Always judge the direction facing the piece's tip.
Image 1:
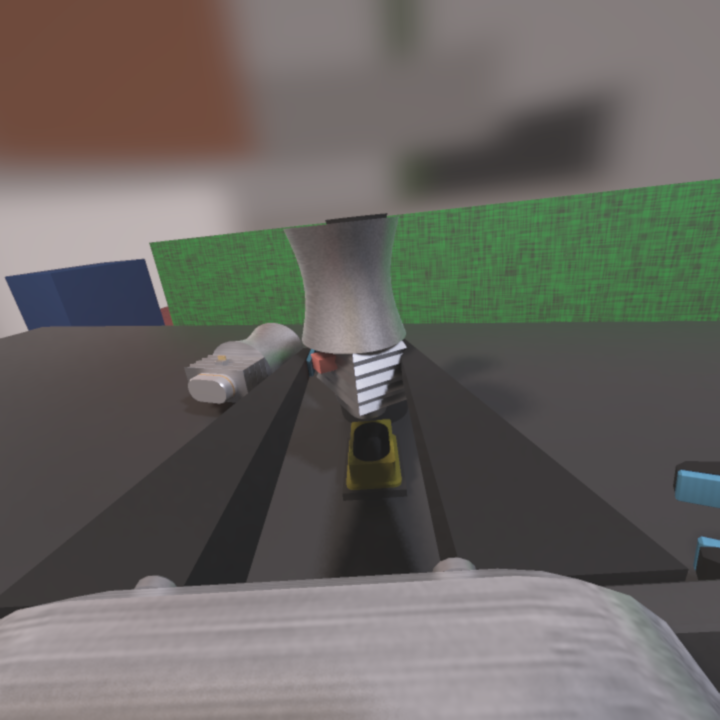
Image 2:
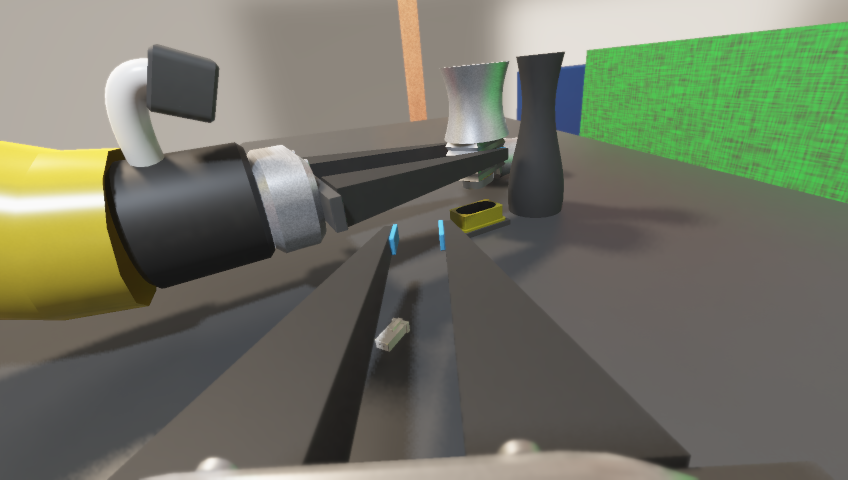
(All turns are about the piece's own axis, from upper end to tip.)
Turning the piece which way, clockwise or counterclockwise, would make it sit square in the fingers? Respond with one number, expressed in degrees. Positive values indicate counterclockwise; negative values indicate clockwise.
28
